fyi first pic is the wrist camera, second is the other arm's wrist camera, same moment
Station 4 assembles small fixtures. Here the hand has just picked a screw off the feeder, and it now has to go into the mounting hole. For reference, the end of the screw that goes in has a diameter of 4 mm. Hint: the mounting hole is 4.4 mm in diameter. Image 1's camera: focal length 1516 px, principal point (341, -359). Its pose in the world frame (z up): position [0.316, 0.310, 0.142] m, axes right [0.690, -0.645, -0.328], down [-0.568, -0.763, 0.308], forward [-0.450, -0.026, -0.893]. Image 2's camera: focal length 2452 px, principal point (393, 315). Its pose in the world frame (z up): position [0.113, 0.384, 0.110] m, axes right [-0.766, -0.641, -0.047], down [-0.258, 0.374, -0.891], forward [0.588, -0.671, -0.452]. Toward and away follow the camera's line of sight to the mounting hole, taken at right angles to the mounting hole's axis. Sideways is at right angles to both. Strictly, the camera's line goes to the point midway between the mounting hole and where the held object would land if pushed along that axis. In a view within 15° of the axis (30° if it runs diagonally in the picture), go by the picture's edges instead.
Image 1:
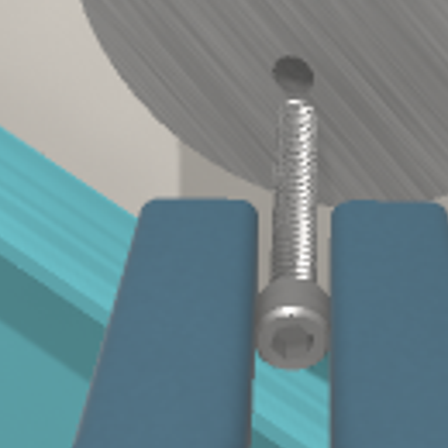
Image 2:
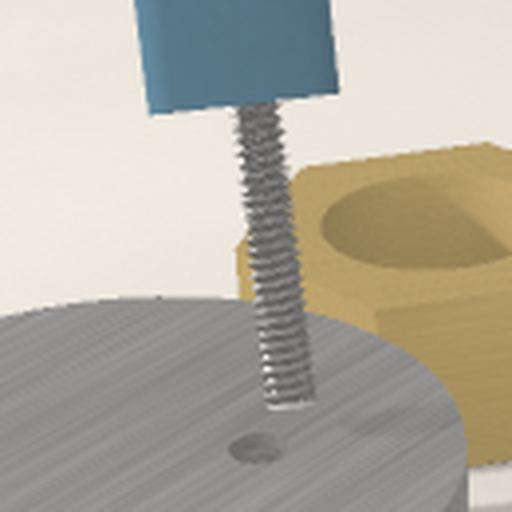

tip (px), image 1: (296, 115)
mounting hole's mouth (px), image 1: (293, 75)
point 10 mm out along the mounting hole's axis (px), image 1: (255, 136)
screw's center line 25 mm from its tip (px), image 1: (293, 297)
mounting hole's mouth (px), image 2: (259, 448)
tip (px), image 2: (292, 406)
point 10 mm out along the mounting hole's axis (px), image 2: (248, 323)
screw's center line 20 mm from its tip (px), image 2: (258, 127)
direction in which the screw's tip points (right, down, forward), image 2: [0.11, 0.99, 0.12]
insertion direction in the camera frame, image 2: [0.05, 0.89, 0.45]
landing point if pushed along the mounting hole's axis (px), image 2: (294, 436)
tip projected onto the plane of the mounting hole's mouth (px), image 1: (305, 100)

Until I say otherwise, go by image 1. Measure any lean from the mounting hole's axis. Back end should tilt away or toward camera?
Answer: away

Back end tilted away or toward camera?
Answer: toward

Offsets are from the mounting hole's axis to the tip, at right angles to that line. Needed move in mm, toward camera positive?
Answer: 1.8 mm

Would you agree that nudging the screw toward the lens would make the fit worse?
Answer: No

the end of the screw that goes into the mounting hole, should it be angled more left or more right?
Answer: right

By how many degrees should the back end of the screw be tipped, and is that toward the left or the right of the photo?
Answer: 17°, toward the left.

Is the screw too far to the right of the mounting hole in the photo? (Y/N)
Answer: Y

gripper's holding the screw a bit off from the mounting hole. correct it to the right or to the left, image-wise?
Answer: to the left
